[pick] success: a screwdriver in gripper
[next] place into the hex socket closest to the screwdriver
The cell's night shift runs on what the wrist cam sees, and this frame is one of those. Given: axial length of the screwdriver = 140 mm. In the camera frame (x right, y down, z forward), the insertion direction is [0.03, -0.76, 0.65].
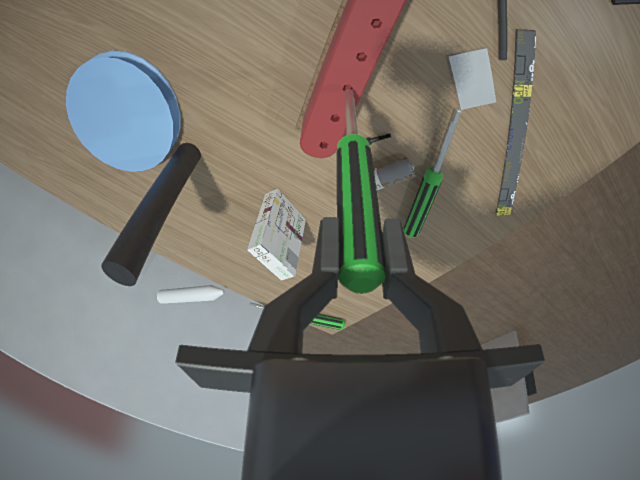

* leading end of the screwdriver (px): (348, 92)
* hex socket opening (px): (347, 89)
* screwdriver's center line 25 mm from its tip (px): (350, 110)
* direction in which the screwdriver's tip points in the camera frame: [0.03, -0.76, 0.65]
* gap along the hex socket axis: 7.4 mm
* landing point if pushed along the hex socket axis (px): (348, 87)
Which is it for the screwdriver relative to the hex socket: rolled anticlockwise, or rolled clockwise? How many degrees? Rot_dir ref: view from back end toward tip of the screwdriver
Can't tell exactly from this view: probably between 9.0° anticlockwise and 38.0° anticlockwise. I'd look again from closer, or from another side.
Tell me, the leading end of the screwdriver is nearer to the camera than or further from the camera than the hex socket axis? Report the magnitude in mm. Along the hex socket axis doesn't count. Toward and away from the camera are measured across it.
1.0 mm nearer
